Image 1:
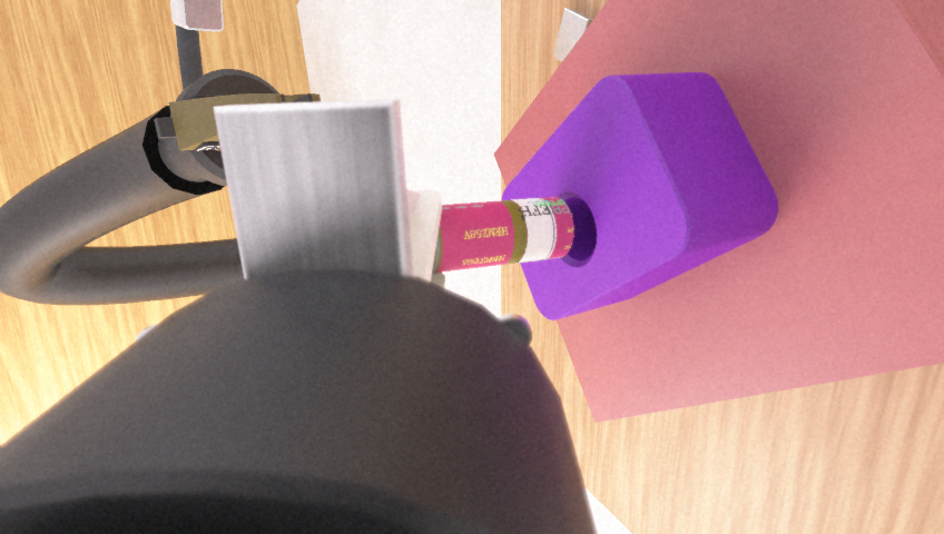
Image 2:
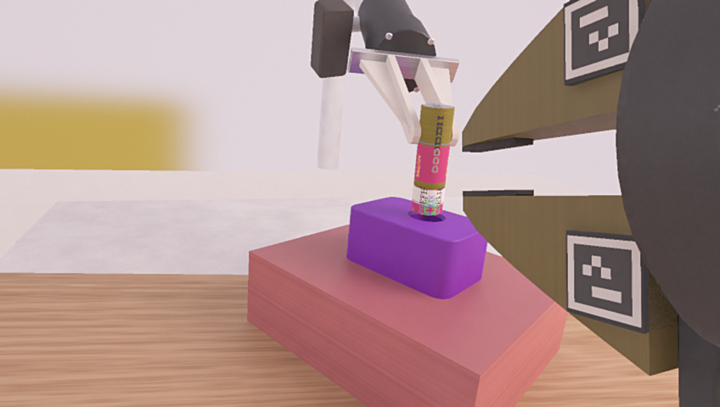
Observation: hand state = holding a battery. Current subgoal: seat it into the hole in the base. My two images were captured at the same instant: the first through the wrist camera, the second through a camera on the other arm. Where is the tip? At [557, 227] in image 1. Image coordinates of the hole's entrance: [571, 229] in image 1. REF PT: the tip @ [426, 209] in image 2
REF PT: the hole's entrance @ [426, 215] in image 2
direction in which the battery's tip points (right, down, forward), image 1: [0.91, -0.11, 0.39]
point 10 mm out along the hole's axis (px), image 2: [428, 201]
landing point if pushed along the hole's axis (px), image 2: [425, 216]
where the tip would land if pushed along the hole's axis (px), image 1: [568, 225]
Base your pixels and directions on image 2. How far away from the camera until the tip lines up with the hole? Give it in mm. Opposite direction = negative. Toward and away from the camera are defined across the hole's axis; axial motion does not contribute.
2
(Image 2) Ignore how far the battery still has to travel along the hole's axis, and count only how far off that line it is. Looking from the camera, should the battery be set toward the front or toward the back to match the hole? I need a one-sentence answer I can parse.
It should be set toward the back.
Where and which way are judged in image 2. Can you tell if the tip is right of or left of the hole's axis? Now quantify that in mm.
left, 1 mm
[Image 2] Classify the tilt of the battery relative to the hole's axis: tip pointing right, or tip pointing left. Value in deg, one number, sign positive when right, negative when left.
1
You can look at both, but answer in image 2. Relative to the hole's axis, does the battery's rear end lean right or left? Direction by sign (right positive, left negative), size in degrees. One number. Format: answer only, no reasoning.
-1
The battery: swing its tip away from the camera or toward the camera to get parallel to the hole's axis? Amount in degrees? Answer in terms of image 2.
toward, 5 degrees
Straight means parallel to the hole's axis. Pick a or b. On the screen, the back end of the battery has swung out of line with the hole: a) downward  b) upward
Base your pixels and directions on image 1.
b
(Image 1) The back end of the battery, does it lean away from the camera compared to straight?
Yes
